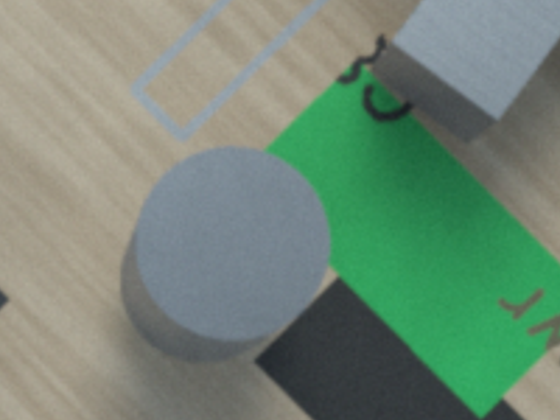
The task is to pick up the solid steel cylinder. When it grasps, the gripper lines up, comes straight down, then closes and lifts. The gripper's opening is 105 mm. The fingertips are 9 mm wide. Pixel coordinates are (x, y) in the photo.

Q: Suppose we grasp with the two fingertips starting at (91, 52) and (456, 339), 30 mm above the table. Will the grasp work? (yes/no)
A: no
